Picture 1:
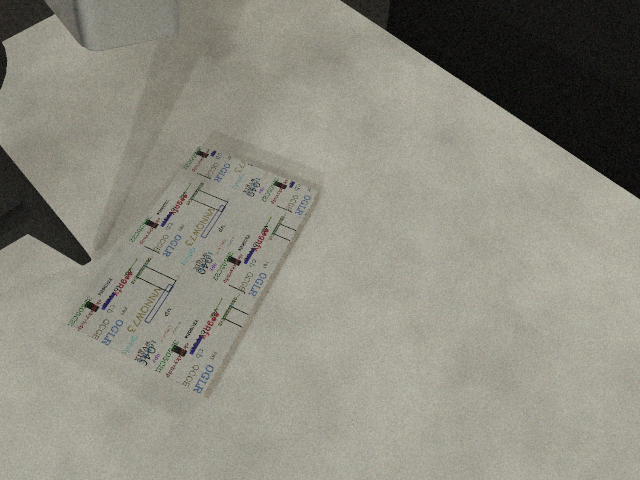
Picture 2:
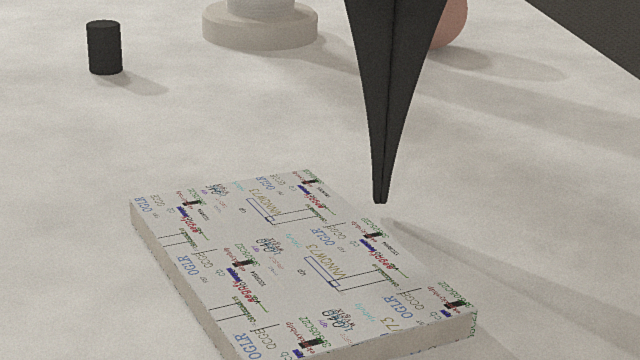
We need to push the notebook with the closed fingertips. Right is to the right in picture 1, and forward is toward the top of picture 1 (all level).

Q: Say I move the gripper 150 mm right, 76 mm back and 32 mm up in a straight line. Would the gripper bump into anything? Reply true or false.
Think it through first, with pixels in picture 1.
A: Path of the gripper's tip: (85, 260) to (342, 380)
Height above the table: 7 mm to 38 mm
After 16 mm, a finger hits the notebook at (109, 268).
Answer: true
